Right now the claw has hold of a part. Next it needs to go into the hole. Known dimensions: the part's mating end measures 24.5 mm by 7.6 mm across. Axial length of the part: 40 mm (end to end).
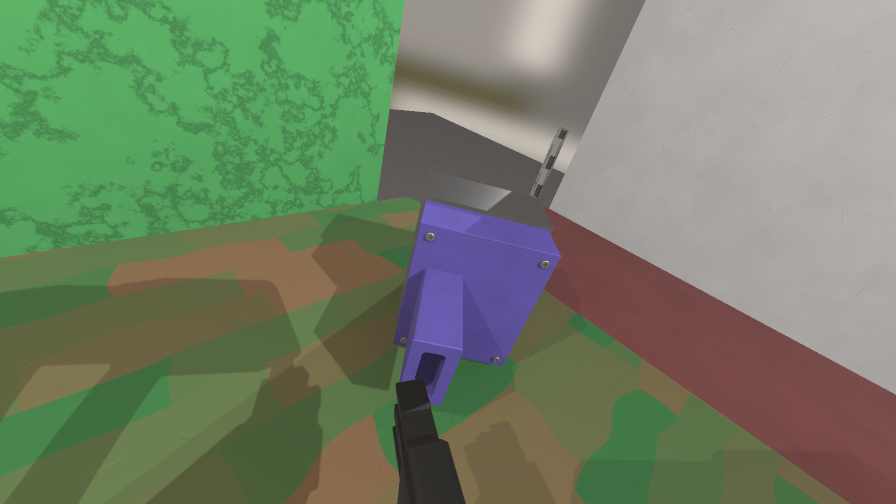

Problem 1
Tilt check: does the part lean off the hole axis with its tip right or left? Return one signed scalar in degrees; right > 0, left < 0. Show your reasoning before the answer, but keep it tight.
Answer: Tip at (407,405)
20 mm back along its center line: (422,482)
If it were straight, that would be at (394,487)
The difference has a component of 27.5 px right
At about 4.28 px/mm, that's 27.5 / 4.28 = 6.4 mm
Its tail end leans asin(6.4 / 20) = 19° that way, so its tip points left
Answer: -19
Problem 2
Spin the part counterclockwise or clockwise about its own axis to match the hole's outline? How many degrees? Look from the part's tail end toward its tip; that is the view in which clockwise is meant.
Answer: 7 degrees clockwise
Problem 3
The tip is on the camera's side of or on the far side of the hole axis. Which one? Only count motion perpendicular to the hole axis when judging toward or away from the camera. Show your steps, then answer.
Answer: Tip at (407,405), hole at (427,375)
Gap along the axis ≈ 23.1 mm
Pushed straight in, it lands at (417,343)
Its miss has a component of 31.1 px towards the camera
Scale that way ≈ 1.81 px/mm
Offset = 31.1 / 1.81 = 17.2 mm
Answer: camera's side
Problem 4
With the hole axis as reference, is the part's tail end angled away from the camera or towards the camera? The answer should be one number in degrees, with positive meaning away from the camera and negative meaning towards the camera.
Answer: -3
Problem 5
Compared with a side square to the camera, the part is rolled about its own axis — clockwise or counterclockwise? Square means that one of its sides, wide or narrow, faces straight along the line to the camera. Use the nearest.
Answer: clockwise
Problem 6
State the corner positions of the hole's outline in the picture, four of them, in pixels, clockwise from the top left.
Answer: (422,351), (447,356), (431,397), (409,393)
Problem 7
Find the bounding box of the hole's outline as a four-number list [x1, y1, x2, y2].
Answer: [409, 351, 447, 397]
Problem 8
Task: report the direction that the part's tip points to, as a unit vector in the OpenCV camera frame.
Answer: [-0.29, -0.51, 0.81]
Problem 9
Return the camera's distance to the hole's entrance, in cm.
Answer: 12.8 cm
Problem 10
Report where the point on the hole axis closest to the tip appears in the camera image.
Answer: (420,439)
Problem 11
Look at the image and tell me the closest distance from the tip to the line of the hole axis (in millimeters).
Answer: 18.0
